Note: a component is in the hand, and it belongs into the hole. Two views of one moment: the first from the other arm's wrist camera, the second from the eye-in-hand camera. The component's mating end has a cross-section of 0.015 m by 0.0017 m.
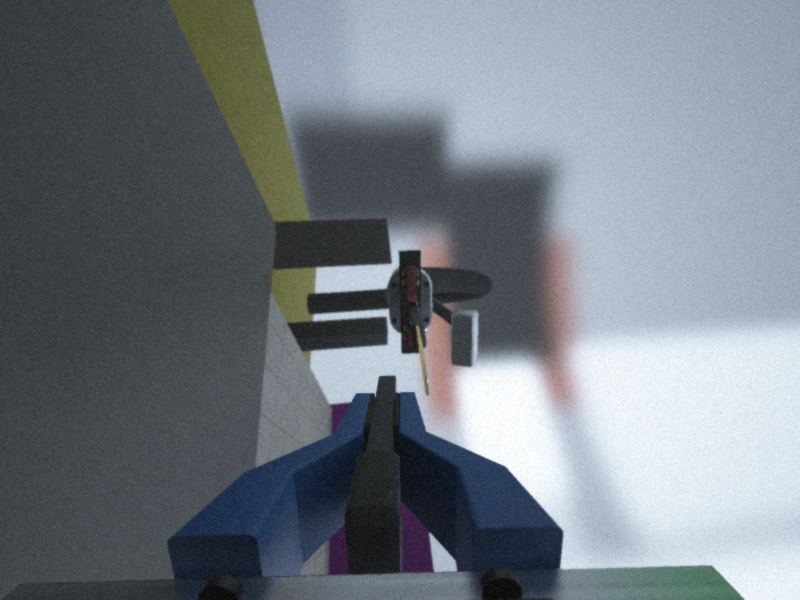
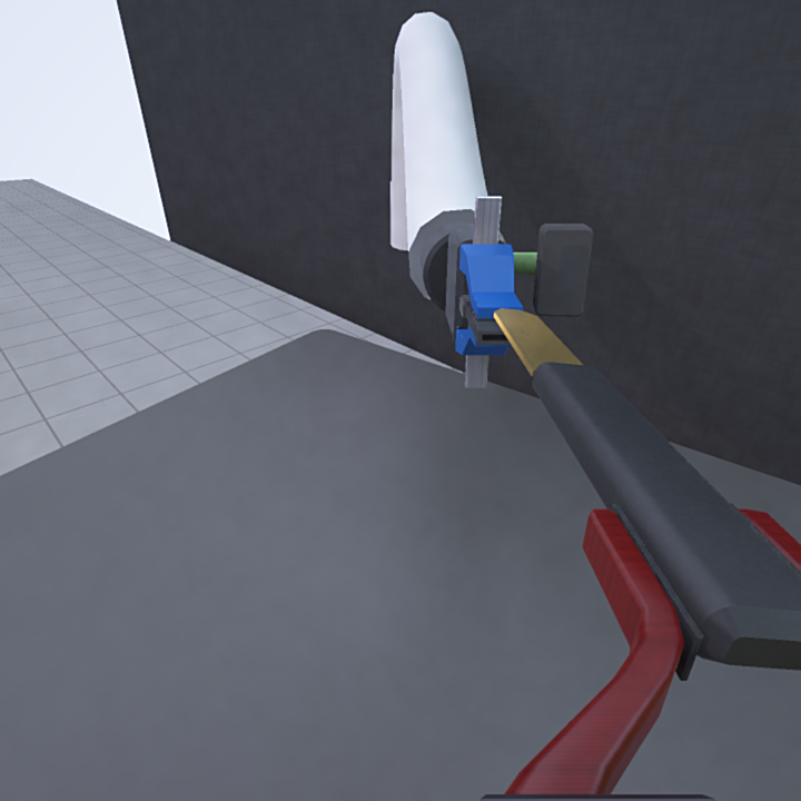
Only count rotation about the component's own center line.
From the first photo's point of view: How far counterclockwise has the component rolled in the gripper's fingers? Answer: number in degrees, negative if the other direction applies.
6
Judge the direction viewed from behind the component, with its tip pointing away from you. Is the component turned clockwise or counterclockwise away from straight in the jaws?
Clockwise
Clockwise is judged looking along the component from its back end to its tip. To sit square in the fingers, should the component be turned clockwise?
No
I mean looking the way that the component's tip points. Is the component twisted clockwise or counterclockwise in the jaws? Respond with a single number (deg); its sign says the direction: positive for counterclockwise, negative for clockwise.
-6
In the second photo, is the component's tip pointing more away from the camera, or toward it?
Away
